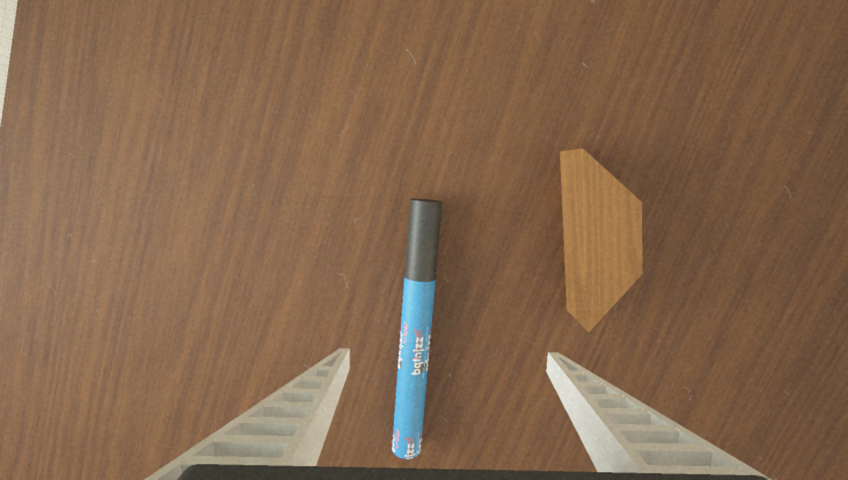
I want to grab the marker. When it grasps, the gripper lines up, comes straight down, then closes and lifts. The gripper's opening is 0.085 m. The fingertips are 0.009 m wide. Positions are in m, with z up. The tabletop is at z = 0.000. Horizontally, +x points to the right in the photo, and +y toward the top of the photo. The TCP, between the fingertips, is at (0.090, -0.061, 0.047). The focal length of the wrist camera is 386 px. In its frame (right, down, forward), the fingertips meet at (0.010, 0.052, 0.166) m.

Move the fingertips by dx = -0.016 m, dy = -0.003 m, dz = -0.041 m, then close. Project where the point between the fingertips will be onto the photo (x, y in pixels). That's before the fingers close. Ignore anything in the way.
(414, 329)

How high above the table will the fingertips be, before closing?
0.006 m

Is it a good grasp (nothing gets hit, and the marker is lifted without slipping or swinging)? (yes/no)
yes

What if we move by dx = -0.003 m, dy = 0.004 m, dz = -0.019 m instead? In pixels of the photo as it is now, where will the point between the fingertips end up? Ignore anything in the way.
(440, 333)

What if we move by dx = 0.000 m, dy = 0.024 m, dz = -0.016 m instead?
(447, 294)
